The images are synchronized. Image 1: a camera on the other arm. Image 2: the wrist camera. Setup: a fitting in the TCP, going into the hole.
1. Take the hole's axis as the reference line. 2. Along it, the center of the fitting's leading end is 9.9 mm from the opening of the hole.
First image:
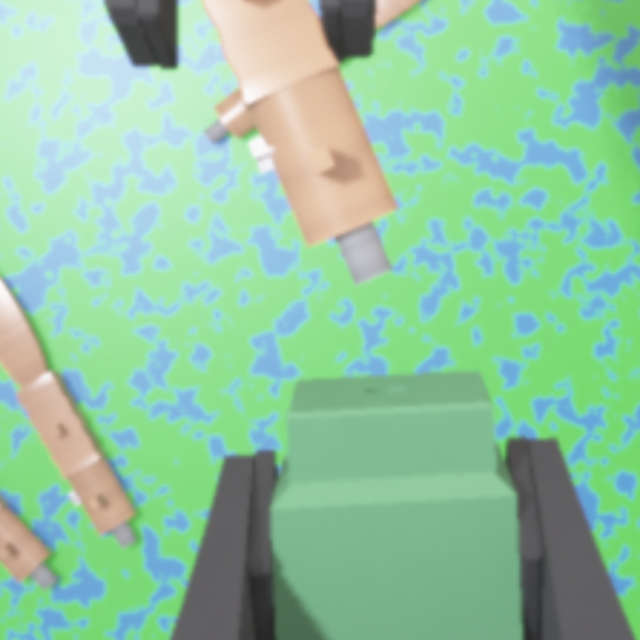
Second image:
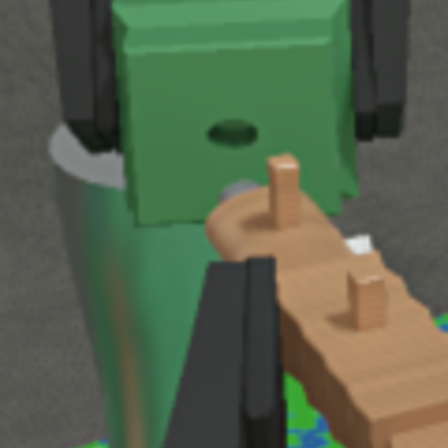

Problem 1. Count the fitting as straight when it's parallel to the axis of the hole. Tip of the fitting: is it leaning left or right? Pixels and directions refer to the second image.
Left.
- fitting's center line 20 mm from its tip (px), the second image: [327, 305]
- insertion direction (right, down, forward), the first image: [0.04, 1.00, 0.02]
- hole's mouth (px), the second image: [232, 134]
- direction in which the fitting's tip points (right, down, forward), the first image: [0.39, 0.92, -0.02]
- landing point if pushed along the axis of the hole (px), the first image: [378, 387]
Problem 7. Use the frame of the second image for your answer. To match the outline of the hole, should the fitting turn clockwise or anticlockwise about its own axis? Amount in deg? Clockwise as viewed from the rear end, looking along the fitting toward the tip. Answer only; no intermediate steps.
0°
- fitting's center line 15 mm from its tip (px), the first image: [309, 124]
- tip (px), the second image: [239, 194]
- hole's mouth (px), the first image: [389, 390]
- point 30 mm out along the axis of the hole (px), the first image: [375, 53]
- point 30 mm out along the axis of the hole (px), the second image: [213, 285]
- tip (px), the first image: [374, 277]
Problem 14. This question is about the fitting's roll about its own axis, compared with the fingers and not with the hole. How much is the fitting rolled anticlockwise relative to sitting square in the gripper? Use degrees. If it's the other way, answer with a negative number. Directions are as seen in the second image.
-1
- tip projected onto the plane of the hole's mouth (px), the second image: [244, 149]
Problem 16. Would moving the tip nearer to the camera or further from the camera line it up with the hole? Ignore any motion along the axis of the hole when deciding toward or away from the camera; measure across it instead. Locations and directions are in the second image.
nearer
